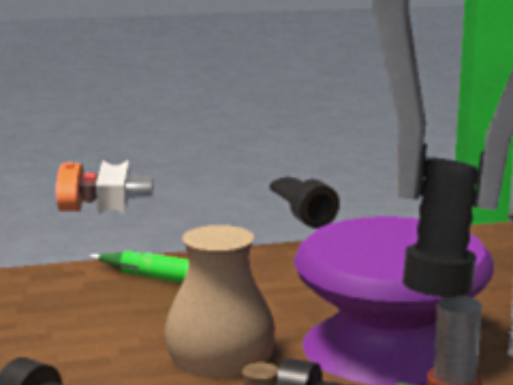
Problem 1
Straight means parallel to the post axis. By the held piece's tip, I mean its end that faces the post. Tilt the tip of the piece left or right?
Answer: Right
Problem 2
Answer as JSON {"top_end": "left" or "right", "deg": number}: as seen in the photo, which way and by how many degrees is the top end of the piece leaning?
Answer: {"top_end": "right", "deg": 3.2}
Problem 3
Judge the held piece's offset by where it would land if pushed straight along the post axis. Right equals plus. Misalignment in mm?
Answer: -10 mm
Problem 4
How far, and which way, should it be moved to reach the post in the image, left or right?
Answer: 10 mm right
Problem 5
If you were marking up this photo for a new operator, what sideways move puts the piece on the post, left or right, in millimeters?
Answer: Right, 10 mm
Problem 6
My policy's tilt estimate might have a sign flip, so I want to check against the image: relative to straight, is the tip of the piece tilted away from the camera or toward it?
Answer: The tip is tilted toward the camera.
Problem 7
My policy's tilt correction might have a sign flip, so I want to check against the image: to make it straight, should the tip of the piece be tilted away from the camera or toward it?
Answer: The tip should be tilted away from the camera.
